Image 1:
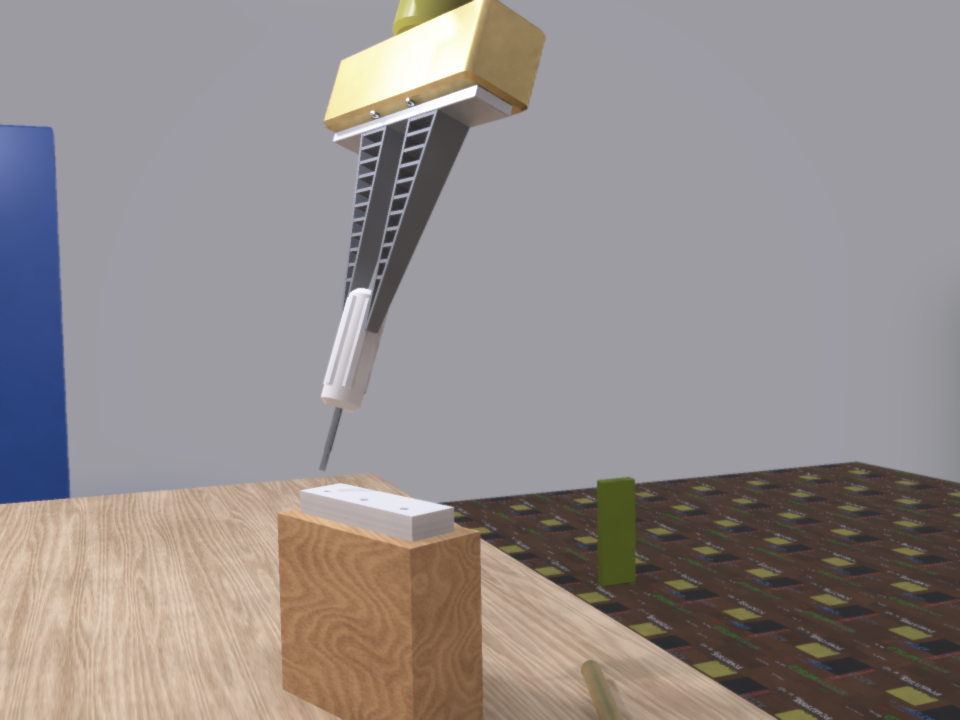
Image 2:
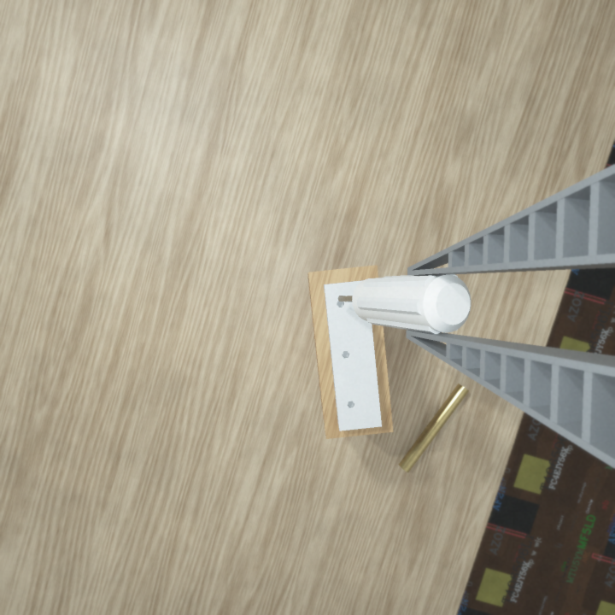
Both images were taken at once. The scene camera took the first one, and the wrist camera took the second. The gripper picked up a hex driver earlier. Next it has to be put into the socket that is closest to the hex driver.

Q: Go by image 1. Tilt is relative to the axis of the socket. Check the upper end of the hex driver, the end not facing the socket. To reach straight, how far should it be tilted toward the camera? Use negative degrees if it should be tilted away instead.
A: 11°

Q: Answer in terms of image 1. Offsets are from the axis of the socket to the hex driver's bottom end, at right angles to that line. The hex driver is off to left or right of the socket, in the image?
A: Left

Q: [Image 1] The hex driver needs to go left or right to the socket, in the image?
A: Right

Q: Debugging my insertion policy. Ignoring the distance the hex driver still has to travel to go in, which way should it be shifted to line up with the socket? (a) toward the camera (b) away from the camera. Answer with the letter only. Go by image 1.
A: a

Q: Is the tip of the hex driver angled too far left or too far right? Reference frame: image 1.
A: Too far left

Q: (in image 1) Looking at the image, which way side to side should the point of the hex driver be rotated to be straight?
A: Right
